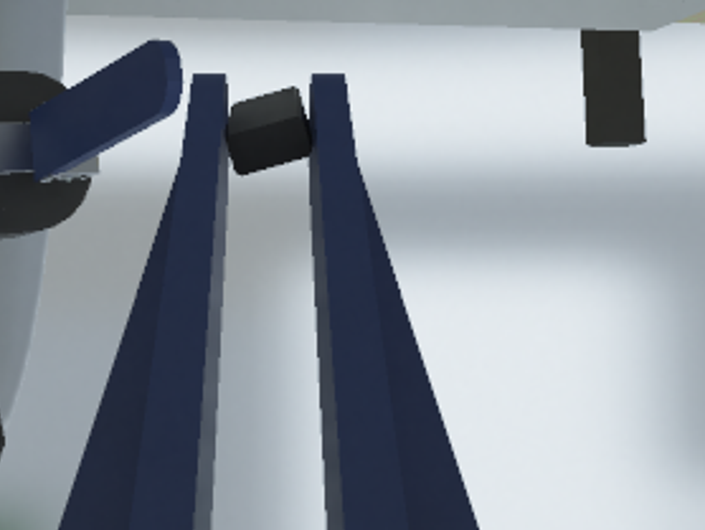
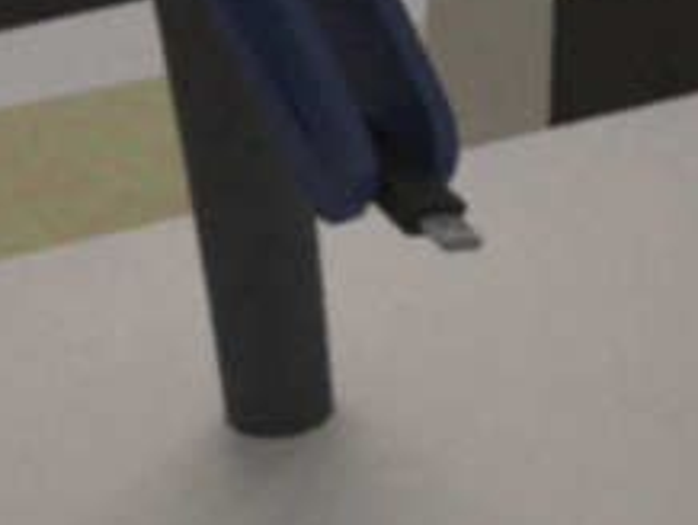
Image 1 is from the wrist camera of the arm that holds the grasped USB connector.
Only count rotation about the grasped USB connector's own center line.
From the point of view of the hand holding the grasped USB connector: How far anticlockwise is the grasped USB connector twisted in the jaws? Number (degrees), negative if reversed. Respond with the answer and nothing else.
16.0

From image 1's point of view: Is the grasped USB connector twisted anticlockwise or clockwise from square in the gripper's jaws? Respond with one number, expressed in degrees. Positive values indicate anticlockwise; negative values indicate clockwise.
16.0

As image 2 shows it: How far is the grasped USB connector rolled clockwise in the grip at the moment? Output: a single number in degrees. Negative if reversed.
16.0
